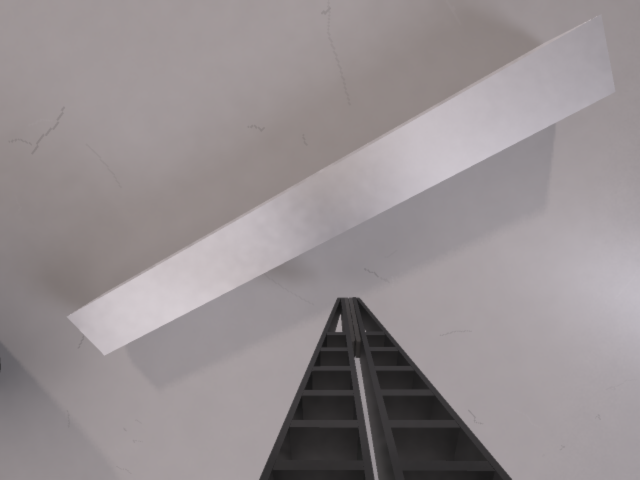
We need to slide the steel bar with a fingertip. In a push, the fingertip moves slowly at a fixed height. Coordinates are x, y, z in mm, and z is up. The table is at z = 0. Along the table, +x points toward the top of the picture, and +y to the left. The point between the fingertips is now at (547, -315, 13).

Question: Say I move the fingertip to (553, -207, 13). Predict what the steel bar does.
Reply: It slides, and turns clockwise by about 10° (seen from above).
